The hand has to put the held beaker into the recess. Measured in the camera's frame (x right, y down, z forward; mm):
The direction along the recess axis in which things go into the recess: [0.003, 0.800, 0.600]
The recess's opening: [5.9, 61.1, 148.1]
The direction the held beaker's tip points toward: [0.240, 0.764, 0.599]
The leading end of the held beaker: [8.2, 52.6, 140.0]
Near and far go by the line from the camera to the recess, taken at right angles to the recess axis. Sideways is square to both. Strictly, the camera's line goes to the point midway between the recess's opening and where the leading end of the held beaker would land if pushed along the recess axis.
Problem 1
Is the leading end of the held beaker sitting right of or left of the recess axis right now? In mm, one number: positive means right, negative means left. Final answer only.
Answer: 2.5

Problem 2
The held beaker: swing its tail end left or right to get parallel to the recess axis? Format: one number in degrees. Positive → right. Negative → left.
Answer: 14

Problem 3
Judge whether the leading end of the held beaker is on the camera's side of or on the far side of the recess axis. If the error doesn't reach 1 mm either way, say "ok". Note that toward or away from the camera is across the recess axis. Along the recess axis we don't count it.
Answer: camera's side

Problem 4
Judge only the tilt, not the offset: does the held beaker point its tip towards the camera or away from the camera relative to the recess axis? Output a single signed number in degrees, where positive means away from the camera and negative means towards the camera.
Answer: 2
